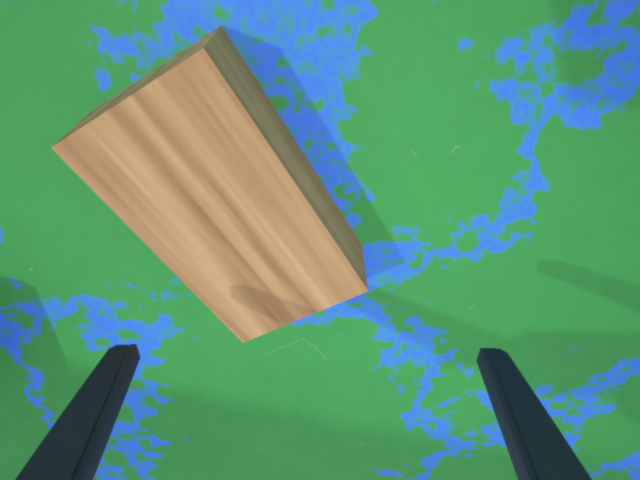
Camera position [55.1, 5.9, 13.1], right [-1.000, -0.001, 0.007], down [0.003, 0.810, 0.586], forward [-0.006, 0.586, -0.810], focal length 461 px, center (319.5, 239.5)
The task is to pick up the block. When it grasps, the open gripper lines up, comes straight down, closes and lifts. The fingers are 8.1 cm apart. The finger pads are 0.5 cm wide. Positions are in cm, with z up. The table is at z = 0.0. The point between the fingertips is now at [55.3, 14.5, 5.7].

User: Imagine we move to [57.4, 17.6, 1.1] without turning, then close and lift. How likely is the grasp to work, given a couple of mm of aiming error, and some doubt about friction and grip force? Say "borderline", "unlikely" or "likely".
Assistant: unlikely

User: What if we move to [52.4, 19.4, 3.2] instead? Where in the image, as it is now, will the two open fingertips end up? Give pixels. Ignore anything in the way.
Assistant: [278, 386] and [511, 388]

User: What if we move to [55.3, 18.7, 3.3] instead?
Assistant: [190, 376] and [432, 379]
